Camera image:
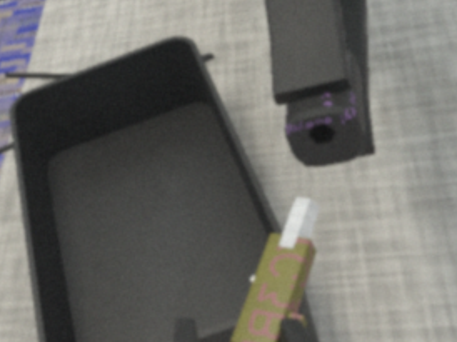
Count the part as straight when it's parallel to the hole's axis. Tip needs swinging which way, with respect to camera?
Away from the camera.
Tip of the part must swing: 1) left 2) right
1
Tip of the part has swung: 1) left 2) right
2
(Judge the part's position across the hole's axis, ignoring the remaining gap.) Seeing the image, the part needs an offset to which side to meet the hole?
The right
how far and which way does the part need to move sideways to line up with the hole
3.1 mm right
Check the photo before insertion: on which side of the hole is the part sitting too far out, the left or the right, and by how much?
The left, 3.1 mm
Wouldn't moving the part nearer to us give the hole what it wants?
Yes
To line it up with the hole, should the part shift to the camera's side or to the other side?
the camera's side
